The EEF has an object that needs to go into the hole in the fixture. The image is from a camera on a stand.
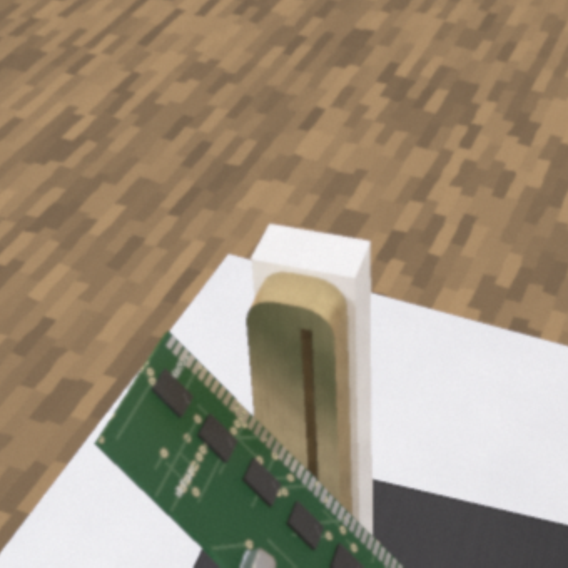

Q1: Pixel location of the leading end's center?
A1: (288,454)
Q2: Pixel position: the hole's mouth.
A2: (312,456)
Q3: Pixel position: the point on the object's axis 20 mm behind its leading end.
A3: (260,520)
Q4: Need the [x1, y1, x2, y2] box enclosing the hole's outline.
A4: [300, 331, 322, 564]
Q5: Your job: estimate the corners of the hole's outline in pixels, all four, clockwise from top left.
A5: (300,331), (312,333), (322,564), (312,562)
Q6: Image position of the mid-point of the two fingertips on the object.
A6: (251,558)
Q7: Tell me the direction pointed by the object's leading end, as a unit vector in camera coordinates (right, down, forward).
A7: [0.22, -0.42, 0.88]
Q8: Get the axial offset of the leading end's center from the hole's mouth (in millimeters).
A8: 6.3
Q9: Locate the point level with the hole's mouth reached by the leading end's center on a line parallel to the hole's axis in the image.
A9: (297,432)
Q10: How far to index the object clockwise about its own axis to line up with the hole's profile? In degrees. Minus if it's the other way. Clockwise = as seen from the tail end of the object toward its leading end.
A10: 44
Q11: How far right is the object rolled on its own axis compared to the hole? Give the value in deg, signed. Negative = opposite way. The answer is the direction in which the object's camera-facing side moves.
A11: -44
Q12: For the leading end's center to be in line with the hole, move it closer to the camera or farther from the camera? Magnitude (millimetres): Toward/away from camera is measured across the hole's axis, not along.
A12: 5.8 mm farther
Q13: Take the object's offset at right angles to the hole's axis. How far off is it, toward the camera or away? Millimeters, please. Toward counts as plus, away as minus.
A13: +5.8 mm
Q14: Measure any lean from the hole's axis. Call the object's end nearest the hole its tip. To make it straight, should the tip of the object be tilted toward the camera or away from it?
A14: The tip should be tilted 7° toward the camera.
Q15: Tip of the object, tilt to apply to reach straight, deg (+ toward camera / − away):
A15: 7°
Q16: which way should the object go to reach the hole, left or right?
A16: right
